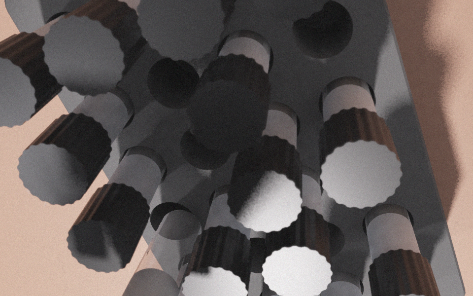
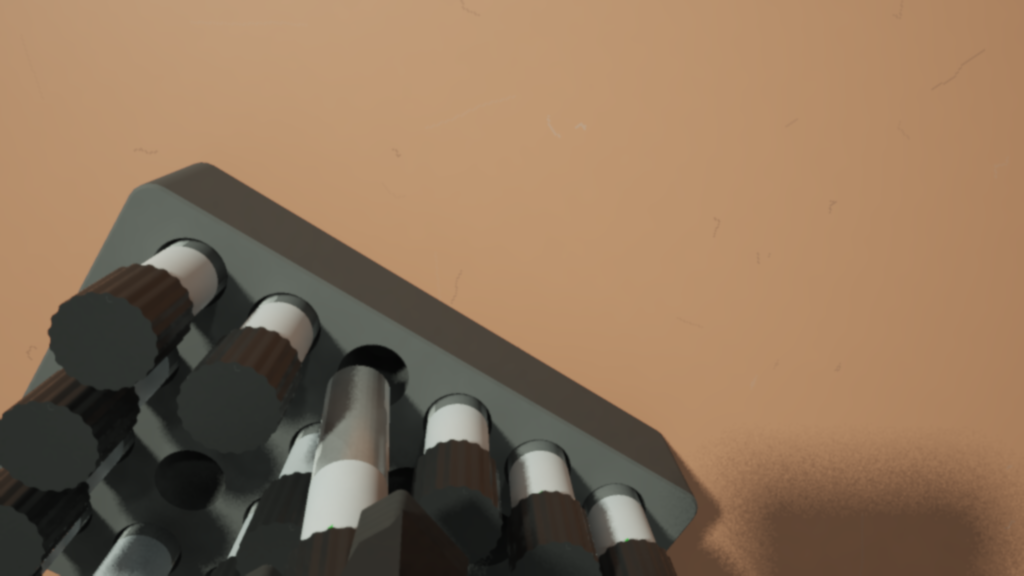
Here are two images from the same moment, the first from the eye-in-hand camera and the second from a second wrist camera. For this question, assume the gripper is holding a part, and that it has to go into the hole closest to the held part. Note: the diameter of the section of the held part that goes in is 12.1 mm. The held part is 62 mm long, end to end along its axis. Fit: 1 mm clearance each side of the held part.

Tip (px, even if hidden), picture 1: [181, 226]
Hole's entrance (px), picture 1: [172, 221]
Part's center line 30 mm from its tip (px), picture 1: [154, 288]
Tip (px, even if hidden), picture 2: [358, 390]
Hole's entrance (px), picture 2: [373, 377]
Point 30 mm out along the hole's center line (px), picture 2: [350, 454]
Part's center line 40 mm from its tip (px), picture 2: [345, 533]
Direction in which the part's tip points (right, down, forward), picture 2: [-0.14, -0.40, 0.90]
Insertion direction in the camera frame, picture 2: [-0.06, -0.30, 0.95]
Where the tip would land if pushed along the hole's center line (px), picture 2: [359, 385]
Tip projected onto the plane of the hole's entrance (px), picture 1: [183, 222]
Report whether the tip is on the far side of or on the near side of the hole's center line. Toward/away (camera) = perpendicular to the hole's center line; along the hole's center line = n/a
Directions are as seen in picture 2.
Far side
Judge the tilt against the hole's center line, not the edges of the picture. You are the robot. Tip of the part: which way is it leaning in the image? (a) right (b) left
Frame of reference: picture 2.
b
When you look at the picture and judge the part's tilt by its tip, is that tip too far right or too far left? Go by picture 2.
The tip is too far left.
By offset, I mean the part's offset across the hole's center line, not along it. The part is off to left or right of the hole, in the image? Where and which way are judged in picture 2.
Left
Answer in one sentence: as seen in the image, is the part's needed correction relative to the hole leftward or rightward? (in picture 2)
Its needed correction is rightward.
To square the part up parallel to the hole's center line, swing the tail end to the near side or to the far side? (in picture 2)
Near side
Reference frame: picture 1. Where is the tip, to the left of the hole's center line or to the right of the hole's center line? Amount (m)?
Right, 0.0031 m
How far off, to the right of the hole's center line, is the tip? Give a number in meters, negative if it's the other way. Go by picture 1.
0.0031
